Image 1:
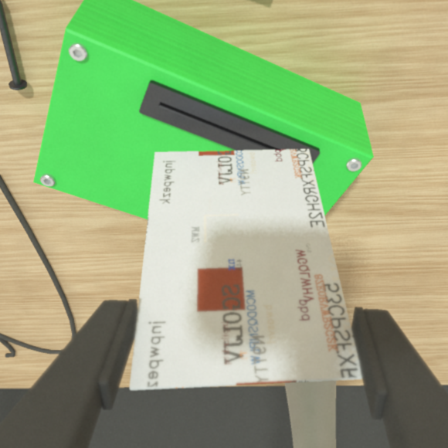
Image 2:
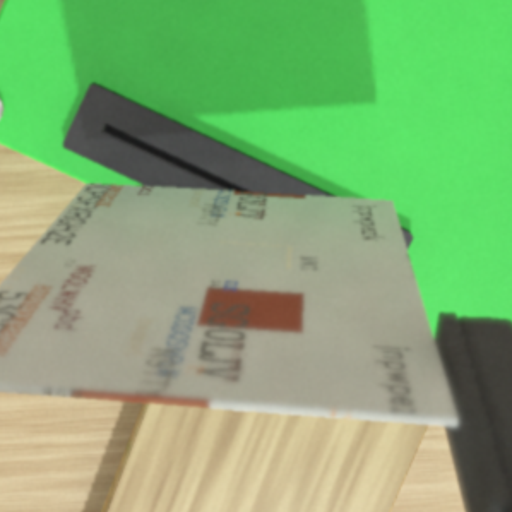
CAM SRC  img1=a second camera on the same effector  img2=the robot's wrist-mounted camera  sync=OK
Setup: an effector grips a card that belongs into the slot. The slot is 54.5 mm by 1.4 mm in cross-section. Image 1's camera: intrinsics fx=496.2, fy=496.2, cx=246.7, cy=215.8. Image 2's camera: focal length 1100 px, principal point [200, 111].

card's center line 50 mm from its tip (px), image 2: [213, 285]
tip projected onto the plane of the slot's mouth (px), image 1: [233, 137]
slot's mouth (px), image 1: [232, 132]
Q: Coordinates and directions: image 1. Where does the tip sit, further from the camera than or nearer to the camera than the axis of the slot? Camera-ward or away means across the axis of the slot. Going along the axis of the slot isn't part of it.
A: further
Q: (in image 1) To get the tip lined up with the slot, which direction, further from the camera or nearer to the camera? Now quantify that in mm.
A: nearer, 1.8 mm
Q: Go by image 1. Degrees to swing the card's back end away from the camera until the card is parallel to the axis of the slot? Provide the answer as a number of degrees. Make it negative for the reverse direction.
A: 0
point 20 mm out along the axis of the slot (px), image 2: [242, 222]
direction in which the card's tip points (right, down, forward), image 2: [0.10, -0.17, 0.98]
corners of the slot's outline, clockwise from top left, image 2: [111, 127], [367, 247], [364, 254], [108, 134]
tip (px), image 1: [232, 151]
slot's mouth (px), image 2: [239, 191]
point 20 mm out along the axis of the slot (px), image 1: [229, 168]
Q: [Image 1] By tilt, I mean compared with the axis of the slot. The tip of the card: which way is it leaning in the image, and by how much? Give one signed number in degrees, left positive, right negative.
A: 5°
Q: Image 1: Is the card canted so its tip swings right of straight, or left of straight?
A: Left
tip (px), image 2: [237, 193]
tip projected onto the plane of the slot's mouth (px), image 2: [236, 181]
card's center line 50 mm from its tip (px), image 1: [239, 262]
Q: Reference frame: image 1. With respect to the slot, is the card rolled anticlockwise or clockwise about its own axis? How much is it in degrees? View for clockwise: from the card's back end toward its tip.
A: anticlockwise, 24°
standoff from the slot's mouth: 8.4 mm
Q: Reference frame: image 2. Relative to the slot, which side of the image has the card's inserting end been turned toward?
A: Right
